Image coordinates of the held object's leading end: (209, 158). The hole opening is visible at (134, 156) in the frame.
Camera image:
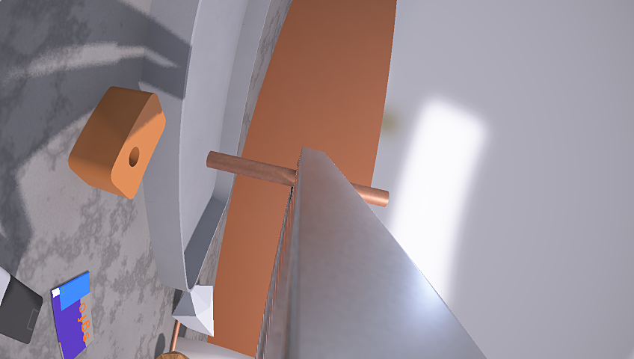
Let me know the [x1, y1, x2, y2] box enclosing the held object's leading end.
[206, 150, 212, 167]
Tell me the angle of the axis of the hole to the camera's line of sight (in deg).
60 degrees
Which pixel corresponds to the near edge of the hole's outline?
(129, 155)
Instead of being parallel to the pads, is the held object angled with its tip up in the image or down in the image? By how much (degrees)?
Down, 3 degrees
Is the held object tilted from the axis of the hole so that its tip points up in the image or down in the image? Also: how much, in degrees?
0 degrees
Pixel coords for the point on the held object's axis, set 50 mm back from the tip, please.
(364, 194)
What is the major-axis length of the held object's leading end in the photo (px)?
17 px
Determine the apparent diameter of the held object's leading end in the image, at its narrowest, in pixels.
5 px
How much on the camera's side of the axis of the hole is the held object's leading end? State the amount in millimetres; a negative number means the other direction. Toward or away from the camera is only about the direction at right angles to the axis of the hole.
0
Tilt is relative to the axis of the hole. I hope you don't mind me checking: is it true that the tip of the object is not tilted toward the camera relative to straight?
Yes
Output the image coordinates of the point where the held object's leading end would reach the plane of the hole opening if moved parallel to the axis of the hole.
(138, 141)
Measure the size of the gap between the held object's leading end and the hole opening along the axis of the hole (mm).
27 mm
